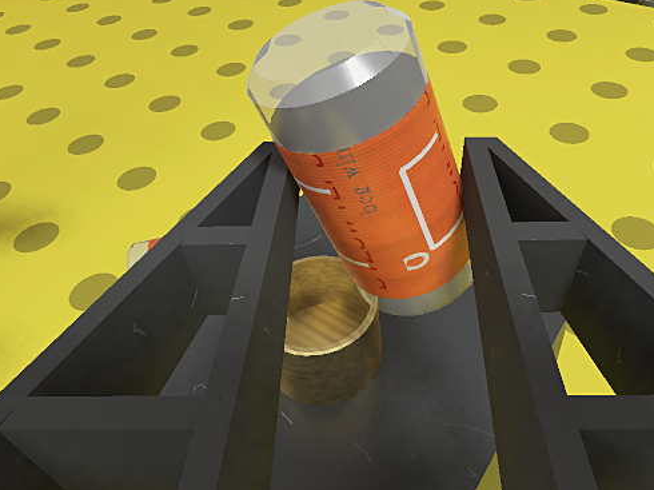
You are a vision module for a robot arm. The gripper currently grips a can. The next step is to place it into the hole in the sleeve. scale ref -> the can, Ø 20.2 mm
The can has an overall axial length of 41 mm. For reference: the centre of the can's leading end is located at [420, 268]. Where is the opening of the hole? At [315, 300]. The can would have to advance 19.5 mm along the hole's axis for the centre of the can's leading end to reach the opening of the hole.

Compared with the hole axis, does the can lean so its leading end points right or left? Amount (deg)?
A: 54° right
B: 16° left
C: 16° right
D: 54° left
C

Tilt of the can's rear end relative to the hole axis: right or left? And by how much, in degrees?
Left, 16°

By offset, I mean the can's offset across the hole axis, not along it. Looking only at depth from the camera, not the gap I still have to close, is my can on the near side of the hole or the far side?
It's on the near side.
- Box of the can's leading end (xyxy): [371, 229, 471, 311]
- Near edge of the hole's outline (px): [316, 347]
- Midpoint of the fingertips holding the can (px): [379, 161]
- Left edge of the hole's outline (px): [260, 305]
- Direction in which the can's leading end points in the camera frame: [0.34, 0.71, 0.62]
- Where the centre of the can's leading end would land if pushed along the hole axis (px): [420, 341]
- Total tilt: 16°
